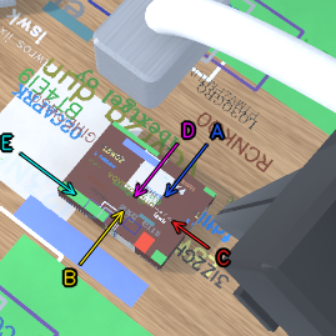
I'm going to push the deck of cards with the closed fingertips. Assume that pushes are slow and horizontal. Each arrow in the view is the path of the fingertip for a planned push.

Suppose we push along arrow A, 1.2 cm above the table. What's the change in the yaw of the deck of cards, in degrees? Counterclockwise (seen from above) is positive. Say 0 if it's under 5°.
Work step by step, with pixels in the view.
The push goes from (206, 144) to (166, 195).
In the view, it goes mostly down.
The center of mass is at (136, 195).
The push's line passes right of the center of mass.
Pushing down, right of the center of mass, turns it clockwise.
Answer: -21
